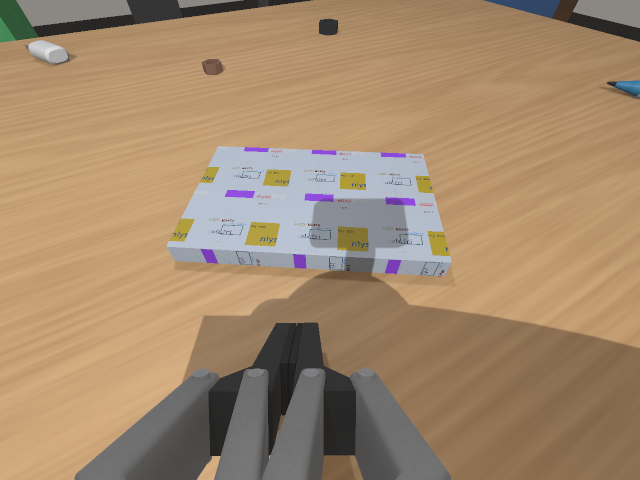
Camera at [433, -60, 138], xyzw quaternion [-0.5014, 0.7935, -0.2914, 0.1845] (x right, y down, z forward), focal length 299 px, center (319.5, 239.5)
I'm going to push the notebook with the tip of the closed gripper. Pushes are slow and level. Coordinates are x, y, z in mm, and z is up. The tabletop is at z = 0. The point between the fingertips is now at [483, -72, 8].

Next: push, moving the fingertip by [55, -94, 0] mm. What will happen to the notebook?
It slides, and turns counterclockwise by about 30° (seen from above).
